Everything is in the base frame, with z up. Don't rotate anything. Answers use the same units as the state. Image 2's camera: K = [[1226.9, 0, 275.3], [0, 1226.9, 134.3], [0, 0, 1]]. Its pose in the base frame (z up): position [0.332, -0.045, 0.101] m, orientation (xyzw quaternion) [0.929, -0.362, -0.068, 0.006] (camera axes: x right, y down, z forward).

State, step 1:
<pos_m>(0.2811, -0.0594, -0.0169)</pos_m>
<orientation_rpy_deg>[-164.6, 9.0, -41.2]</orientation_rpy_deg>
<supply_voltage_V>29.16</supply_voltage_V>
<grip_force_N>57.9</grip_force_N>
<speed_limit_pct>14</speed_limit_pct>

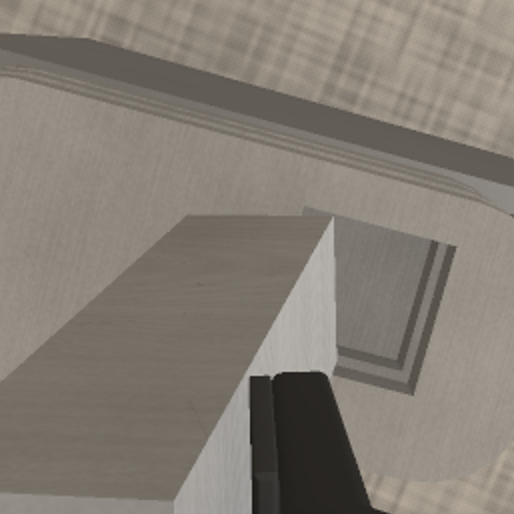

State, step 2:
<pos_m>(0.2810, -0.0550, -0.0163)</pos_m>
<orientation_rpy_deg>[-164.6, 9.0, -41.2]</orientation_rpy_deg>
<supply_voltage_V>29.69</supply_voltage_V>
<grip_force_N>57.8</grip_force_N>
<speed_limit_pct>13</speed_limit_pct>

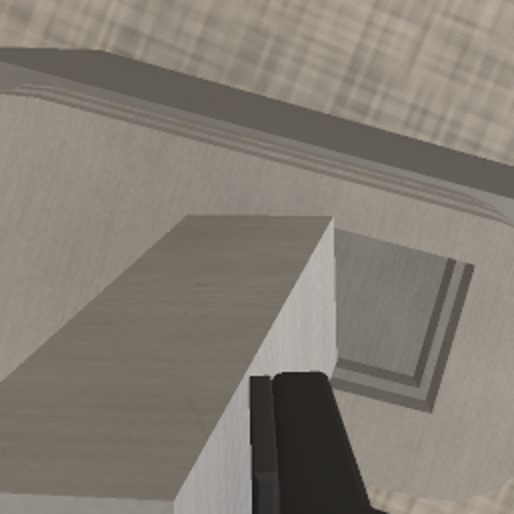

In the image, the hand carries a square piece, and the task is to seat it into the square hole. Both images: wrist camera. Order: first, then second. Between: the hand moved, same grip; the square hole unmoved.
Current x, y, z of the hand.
(0.2810, -0.0550, -0.0163)

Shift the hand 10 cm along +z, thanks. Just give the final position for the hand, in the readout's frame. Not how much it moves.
(0.2810, -0.0550, 0.0837)

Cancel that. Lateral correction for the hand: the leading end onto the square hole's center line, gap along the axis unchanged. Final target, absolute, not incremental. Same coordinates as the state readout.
(0.2897, -0.0741, -0.0198)
